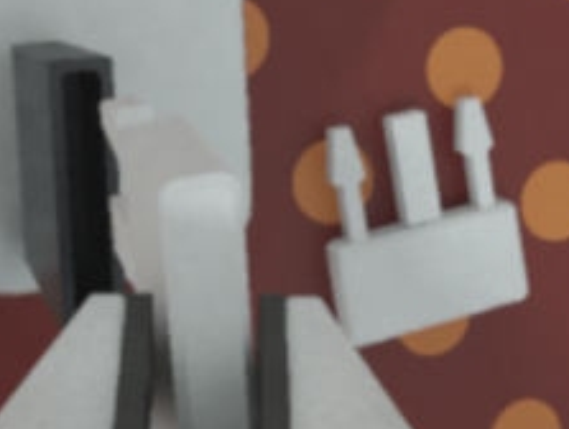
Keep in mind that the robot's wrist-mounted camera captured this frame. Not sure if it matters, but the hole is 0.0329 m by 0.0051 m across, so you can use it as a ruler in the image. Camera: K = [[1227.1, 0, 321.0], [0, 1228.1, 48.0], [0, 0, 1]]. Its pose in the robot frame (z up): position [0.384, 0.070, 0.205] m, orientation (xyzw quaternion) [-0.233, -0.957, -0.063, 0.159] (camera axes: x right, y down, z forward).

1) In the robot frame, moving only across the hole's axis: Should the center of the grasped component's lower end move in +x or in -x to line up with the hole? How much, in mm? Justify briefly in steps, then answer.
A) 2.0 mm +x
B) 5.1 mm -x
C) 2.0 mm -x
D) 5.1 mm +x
Move right ≈ -1.9 mm, along [-0.89, 0.45, 0.00]
Move down in the image ≈ 0.6 mm, along [0.45, 0.89, 0.00]
x: -1.9 × -0.89 + 0.6 × 0.45 = 2.0 mm
Final answer: A
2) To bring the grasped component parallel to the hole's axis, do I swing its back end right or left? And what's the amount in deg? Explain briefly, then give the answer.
Leading end at [129, 218]
30 mm back along its center line: [193, 333]
If it were straight, that would be at [190, 277]
The difference has a component of 3.4 px right
At about 10.73 px/mm, that's 3.4 / 10.73 = 0.3 mm
Its back end leans asin(0.3 / 30) = 1° that way, so its leading end points left
Final answer: Left, 1°
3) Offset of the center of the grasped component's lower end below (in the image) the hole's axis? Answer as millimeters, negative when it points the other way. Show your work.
Leading end at [129, 218], hole at [88, 199]
Gap along the axis ≈ 17.7 mm
Pushed straight in, it lands at [103, 194]
Its miss has a component of 4.5 px up in the image
Scale that way ≈ 7.79 px/mm
Offset = 4.5 / 7.79 = 0.6 mm
Final answer: -0.6
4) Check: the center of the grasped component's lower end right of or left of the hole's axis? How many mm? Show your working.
Leading end at [129, 218], hole at [88, 199]
Gap along the axis ≈ 17.7 mm
Pushed straight in, it lands at [103, 194]
Its miss has a component of 15.3 px right
Scale that way ≈ 7.88 px/mm
Offset = 15.3 / 7.88 = 1.9 mm
Final answer: Right, 1.9 mm
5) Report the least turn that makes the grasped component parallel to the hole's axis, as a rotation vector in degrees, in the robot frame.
[9, -4, 0]
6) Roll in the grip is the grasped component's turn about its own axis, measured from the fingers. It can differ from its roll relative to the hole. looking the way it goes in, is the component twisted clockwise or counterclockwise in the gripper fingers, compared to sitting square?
counterclockwise
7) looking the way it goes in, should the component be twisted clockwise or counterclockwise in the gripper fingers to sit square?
clockwise
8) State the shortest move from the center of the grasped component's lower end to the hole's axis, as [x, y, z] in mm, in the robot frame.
[2.0, -0.4, 0.0]
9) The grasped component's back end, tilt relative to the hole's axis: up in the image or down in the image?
Down
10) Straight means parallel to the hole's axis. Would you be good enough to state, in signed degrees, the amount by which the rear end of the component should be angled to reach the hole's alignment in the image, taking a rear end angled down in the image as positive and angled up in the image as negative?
-10°
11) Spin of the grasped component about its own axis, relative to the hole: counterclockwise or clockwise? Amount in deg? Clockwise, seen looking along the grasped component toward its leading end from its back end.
Counterclockwise, 4°
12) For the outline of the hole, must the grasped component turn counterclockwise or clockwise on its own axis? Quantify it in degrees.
Clockwise, 4°
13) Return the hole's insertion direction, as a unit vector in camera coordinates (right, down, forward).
[-0.33, -0.05, 0.94]
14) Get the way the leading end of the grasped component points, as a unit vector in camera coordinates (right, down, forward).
[-0.34, -0.22, 0.91]
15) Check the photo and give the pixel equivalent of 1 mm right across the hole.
7.9
